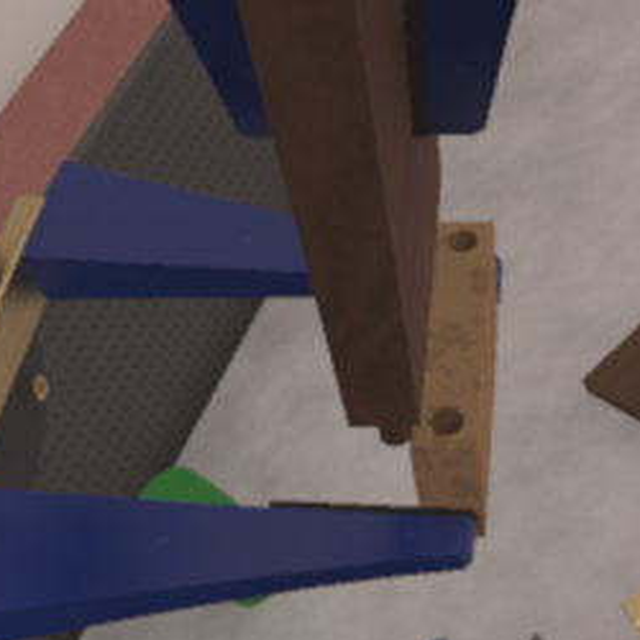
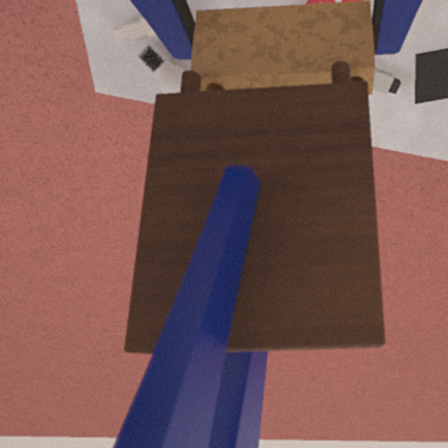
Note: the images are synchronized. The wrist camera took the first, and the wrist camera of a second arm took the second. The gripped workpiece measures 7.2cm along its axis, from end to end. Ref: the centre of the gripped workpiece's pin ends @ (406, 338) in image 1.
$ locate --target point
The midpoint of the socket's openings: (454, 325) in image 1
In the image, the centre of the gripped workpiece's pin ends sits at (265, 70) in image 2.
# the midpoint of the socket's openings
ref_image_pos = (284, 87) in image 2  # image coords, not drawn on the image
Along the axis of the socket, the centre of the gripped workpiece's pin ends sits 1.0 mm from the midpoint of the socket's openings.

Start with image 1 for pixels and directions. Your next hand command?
Move the gripped workpiece 8.0 mm right and 2.8 mm to the far side. Then guide it straight in.

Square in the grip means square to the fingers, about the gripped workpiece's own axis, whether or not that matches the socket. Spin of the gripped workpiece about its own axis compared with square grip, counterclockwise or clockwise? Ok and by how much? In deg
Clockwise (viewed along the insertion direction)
Clockwise, 4°
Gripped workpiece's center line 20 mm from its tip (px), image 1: (390, 233)
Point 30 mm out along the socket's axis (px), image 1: (438, 155)
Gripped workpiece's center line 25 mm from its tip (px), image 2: (263, 153)
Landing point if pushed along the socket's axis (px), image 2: (265, 67)
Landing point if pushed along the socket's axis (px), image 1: (407, 343)

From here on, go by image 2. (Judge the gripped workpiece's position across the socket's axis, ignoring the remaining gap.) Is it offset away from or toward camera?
Toward

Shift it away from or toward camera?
Away
